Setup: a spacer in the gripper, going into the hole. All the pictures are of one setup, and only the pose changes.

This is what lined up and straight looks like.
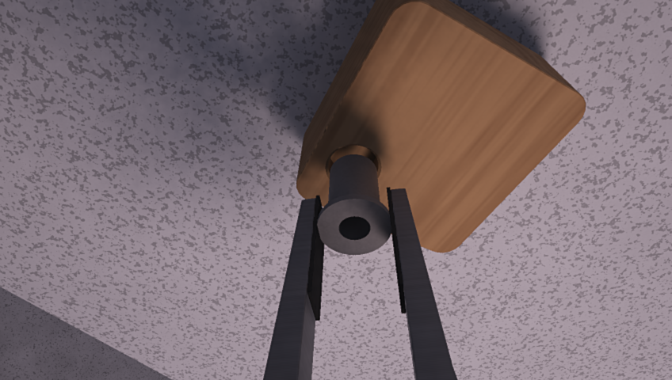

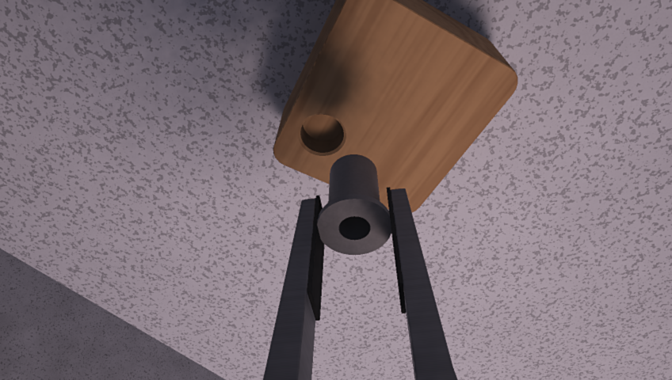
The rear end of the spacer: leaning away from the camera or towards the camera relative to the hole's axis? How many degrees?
0°
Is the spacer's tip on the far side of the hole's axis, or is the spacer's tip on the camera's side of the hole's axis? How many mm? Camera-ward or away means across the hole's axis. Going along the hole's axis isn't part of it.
Camera's side, 2.5 mm
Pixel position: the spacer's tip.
(353, 174)
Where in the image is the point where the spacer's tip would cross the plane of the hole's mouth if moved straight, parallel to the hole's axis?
(352, 130)

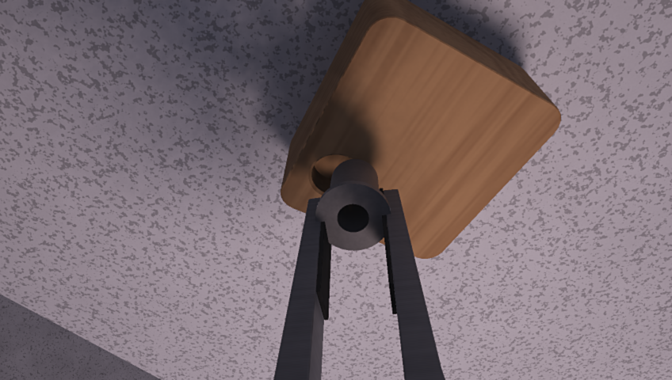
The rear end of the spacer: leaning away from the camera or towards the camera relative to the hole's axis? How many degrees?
Towards, 12°
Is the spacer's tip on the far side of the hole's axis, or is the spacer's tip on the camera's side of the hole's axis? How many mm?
Camera's side, 1.2 mm
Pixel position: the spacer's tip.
(354, 180)
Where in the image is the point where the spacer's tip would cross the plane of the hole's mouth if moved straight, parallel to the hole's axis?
(354, 174)

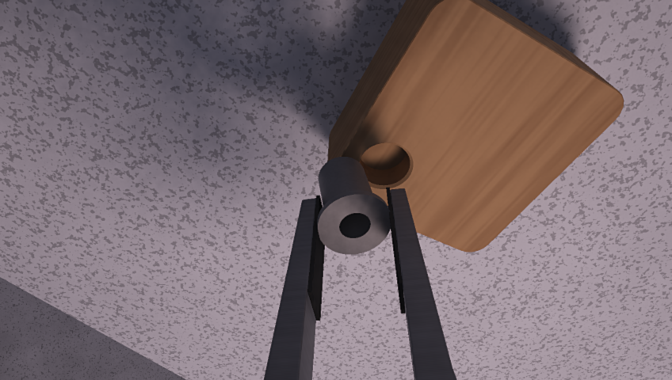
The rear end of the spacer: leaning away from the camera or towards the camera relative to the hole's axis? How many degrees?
Towards, 4°
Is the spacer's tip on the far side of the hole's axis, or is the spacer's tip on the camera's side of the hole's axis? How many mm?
Far side, 1.4 mm
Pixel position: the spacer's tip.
(341, 177)
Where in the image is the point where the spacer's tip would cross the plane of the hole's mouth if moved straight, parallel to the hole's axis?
(341, 172)

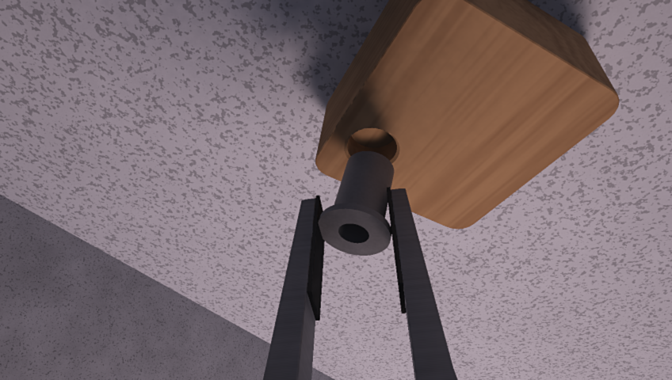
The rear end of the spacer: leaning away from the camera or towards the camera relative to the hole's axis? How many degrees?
0°
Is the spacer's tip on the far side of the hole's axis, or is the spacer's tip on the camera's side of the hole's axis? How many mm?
Far side, 0.1 mm
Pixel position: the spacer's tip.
(370, 169)
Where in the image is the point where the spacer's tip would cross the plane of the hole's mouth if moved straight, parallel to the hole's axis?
(371, 149)

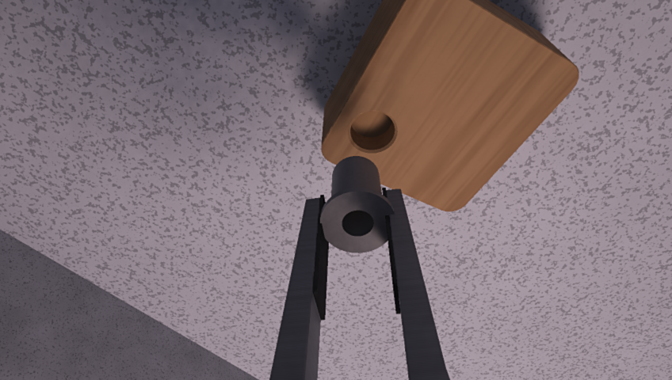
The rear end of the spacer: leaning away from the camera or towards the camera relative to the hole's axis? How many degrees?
Towards, 7°
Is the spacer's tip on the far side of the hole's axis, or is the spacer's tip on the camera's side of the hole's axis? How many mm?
Far side, 0.6 mm
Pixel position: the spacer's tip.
(355, 177)
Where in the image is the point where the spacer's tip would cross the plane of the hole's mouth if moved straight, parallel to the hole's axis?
(354, 135)

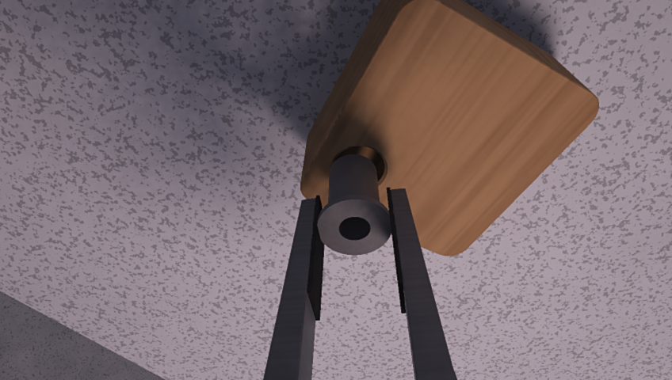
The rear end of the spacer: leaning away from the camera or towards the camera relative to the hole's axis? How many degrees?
0°
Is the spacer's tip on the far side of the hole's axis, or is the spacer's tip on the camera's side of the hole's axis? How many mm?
Far side, 1.5 mm
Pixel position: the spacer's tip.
(353, 174)
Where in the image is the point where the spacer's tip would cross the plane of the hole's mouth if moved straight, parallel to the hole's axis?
(352, 173)
